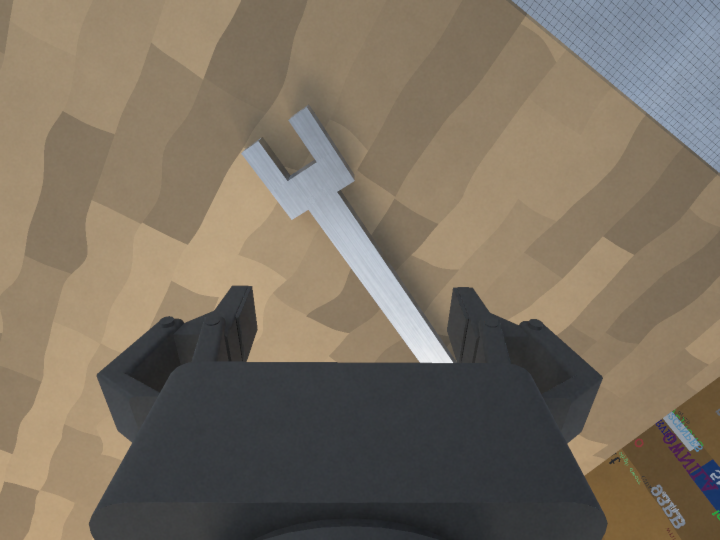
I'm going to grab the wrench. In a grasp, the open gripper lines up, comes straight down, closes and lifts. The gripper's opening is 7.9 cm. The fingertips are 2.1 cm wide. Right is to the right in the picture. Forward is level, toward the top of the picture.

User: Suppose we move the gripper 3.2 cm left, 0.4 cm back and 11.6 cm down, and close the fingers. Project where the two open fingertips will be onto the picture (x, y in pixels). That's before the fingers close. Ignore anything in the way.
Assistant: (244, 214) and (365, 215)

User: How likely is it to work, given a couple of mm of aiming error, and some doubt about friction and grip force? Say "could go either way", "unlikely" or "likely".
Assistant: unlikely

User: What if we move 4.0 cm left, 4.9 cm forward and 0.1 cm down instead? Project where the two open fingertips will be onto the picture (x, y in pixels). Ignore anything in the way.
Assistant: (125, 190) and (351, 192)

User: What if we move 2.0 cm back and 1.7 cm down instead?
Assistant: (268, 322) and (437, 324)
